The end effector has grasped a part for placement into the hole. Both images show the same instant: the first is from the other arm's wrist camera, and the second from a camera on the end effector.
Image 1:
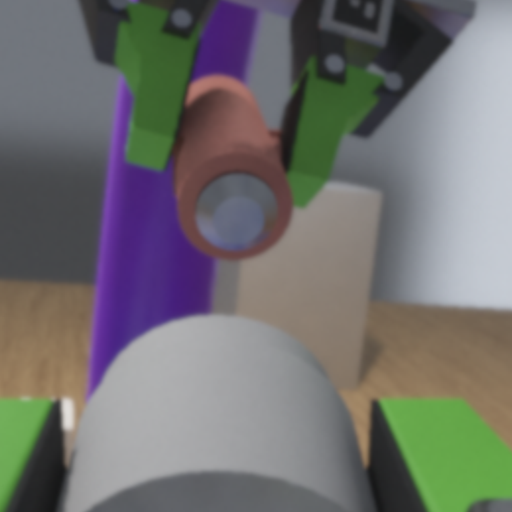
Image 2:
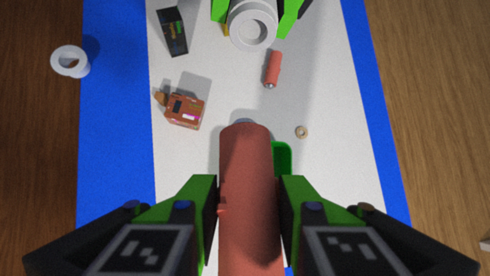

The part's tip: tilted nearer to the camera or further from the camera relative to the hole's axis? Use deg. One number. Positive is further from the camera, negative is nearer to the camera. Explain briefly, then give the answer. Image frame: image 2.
If it were straight, the part would be seen about 59° from end-on
It's seen about 60° from end-on
Its tail end leans 60 - 59 = 1° further from the camera, so its tip points nearer to the camera
Answer: -1
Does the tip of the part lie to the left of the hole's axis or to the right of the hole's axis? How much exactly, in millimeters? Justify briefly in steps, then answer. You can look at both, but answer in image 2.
Tip at (244, 123), hole at (252, 33)
Gap along the axis ≈ 68.2 mm
Pushed straight in, it lands at (245, 33)
Its miss has a component of 7.1 px to the left
Scale that way ≈ 1.54 px/mm
Offset = 7.1 / 1.54 = 4.6 mm
Answer: Left, 4.6 mm
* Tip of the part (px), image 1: (238, 220)
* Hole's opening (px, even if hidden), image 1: (216, 418)
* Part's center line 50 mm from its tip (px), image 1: (222, 145)
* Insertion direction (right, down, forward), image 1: [0.00, 0.45, -0.89]
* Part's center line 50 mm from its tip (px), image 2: (249, 231)
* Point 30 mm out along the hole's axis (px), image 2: (252, 67)
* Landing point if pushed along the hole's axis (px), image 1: (251, 426)
